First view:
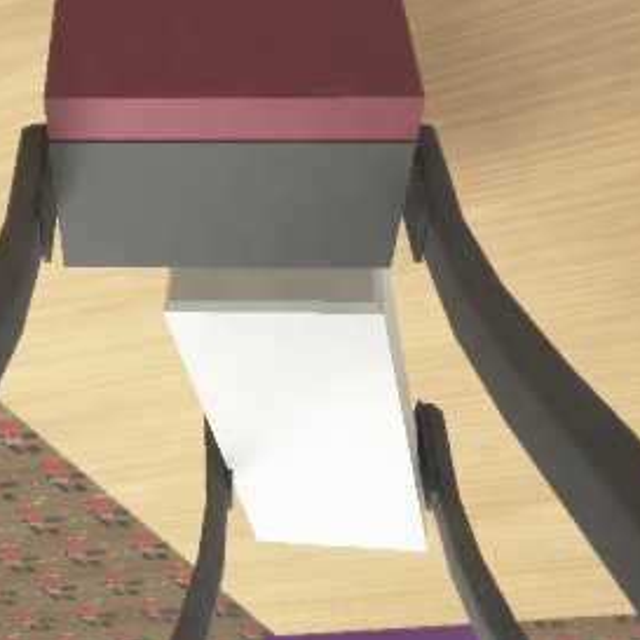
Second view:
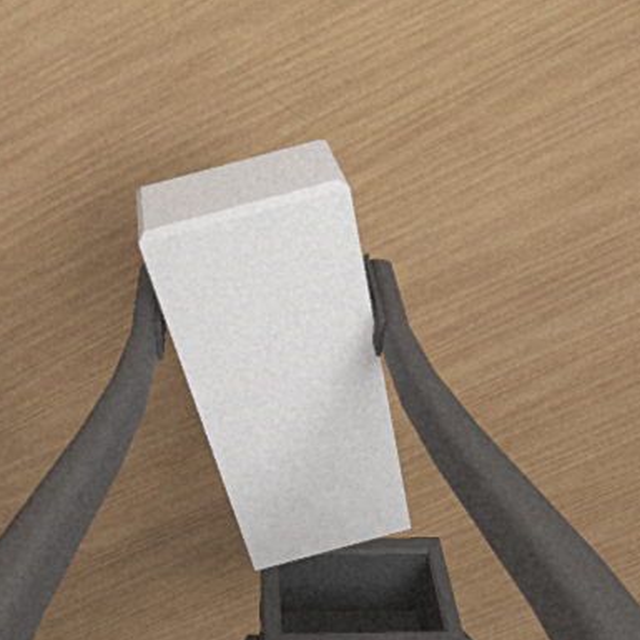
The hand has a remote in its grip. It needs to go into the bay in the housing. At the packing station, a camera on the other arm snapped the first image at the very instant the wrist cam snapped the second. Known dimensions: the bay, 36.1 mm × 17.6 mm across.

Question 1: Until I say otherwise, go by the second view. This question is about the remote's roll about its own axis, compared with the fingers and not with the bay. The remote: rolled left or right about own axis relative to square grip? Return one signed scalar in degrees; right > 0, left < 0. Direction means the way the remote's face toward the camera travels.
7
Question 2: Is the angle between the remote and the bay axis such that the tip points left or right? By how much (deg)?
12° right
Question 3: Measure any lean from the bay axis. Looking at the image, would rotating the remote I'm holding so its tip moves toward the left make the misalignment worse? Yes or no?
No
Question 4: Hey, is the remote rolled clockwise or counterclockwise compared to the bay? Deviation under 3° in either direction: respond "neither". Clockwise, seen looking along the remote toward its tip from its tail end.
counterclockwise
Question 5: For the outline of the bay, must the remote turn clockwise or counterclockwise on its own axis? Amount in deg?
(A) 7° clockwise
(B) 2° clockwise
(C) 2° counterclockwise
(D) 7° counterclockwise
A
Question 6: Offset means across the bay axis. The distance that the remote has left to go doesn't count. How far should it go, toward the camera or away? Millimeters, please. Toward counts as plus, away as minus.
+0.8 mm
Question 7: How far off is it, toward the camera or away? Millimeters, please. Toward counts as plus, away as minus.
-0.8 mm
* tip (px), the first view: (271, 263)
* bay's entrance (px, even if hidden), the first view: (223, 191)
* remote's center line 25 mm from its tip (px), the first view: (295, 345)
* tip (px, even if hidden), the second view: (325, 519)
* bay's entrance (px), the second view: (357, 589)
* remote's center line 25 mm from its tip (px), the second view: (305, 446)
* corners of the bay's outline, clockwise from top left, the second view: (277, 553), (427, 551), (445, 628), (282, 630)
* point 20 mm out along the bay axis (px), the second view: (363, 536)
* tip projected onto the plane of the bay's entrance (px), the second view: (320, 578)
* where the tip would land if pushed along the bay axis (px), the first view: (279, 176)
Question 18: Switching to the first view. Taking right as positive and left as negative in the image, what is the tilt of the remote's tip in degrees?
-12°
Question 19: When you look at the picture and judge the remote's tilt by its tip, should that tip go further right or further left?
The tip should go further right.
